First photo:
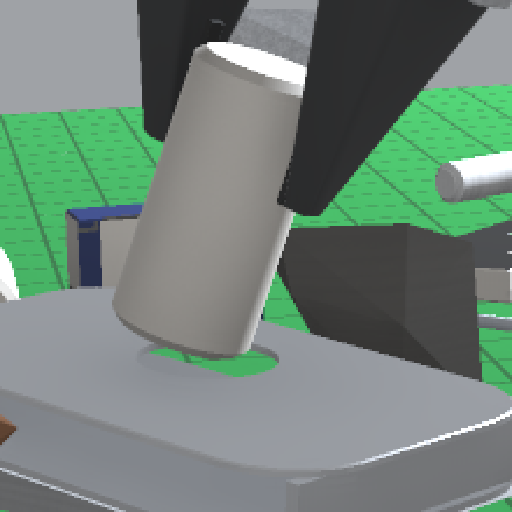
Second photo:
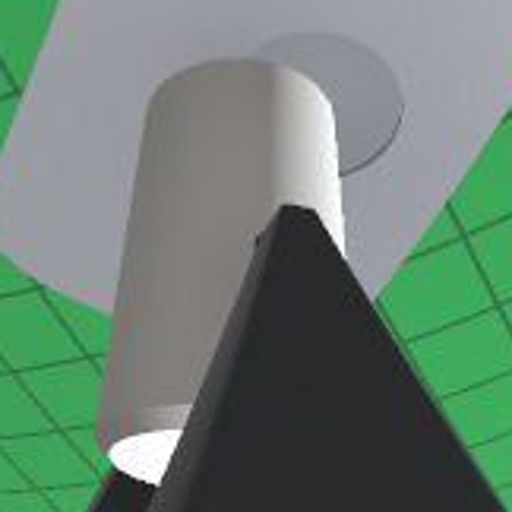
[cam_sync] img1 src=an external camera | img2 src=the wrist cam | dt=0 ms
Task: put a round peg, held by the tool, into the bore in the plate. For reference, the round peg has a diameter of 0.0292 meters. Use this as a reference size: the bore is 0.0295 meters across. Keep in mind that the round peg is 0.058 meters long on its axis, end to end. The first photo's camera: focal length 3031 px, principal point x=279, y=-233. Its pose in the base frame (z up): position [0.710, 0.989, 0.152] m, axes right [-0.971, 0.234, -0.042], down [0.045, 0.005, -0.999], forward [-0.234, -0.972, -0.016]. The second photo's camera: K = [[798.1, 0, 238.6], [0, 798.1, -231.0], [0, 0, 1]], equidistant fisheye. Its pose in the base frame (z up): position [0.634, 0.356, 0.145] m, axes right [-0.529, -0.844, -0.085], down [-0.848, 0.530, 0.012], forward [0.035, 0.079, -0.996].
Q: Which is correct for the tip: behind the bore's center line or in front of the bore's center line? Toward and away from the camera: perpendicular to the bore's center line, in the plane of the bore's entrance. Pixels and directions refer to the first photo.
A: In front
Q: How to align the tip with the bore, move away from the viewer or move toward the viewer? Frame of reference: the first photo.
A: Away
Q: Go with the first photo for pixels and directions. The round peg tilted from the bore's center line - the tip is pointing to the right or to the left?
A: Left
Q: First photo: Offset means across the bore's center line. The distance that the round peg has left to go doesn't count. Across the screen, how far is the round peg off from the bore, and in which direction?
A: 6.2 mm to the left
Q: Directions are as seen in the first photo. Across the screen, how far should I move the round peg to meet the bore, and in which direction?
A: 6.2 mm to the right
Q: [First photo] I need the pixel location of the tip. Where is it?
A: x=177, y=334
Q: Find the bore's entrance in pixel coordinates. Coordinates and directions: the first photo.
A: x=207, y=357
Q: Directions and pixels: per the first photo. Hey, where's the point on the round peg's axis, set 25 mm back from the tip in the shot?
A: x=216, y=217
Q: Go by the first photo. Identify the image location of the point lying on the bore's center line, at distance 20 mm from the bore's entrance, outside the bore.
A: x=210, y=261
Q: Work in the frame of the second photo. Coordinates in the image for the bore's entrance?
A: x=313, y=109
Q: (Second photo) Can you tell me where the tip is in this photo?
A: x=239, y=116
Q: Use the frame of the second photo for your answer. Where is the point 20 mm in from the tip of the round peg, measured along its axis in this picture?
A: x=235, y=216
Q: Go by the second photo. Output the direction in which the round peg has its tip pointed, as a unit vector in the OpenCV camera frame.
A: [0.03, -0.36, 0.93]
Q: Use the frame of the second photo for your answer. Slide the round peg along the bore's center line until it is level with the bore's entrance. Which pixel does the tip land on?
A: x=245, y=94
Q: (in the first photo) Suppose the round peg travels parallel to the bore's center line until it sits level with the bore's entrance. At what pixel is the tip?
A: x=176, y=370
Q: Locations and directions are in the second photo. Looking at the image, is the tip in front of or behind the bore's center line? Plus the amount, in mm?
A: 1.0 mm in front
